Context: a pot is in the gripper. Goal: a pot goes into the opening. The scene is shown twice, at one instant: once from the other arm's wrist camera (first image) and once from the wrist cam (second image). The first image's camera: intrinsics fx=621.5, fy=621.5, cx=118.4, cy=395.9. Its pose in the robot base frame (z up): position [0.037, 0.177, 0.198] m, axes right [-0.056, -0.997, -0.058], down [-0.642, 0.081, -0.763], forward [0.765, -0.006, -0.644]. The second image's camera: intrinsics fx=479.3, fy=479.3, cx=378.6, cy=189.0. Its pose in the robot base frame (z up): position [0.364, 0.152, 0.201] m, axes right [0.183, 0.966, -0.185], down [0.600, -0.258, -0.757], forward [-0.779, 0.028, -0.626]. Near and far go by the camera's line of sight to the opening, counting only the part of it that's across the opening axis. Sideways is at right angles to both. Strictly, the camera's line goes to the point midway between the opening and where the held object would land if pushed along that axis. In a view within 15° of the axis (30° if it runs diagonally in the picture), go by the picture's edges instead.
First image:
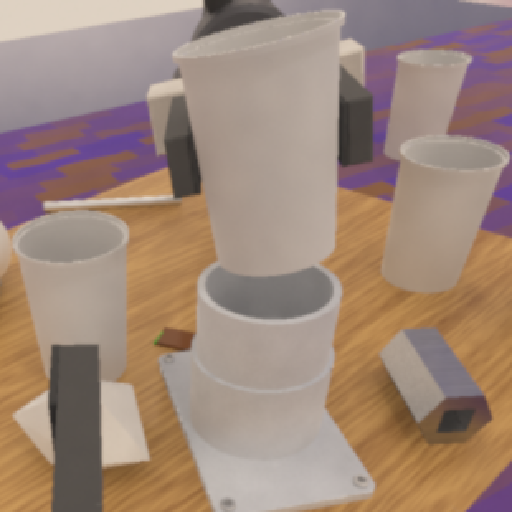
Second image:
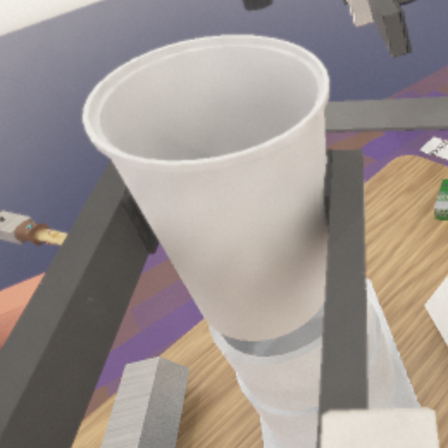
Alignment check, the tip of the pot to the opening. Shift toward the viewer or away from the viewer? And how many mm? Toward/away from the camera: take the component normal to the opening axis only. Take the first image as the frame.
Toward, 4.5 mm

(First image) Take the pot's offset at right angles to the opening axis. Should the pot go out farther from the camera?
No
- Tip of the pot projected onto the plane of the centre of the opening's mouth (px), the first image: (271, 279)
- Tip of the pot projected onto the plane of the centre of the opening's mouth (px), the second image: (278, 304)
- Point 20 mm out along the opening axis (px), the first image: (273, 237)
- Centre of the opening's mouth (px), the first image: (268, 285)
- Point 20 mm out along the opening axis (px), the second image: (265, 256)
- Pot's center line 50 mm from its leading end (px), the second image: (233, 167)
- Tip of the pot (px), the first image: (275, 250)
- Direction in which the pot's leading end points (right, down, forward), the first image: [0.22, 0.80, 0.56]

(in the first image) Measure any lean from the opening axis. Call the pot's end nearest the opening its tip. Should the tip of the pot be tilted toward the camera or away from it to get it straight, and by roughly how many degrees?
Away from the camera, 3°

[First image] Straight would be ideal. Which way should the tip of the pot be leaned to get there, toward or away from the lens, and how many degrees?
Away from the lens, 3°
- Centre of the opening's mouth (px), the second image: (284, 293)
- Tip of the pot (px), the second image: (265, 281)
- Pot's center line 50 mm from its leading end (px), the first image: (262, 112)

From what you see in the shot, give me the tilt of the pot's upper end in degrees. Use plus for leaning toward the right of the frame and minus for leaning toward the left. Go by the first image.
-11°

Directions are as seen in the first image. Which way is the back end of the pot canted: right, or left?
It's canted left.
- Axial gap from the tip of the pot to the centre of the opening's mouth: 12.7 mm

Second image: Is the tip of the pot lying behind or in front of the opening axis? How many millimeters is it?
In front, 3.0 mm

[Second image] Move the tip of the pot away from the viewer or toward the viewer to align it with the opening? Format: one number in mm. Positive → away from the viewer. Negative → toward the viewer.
3.0

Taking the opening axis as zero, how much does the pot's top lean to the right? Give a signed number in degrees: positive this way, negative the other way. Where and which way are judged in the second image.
7

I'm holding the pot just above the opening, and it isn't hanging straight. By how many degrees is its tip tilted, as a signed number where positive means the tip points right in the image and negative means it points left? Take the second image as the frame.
-7°
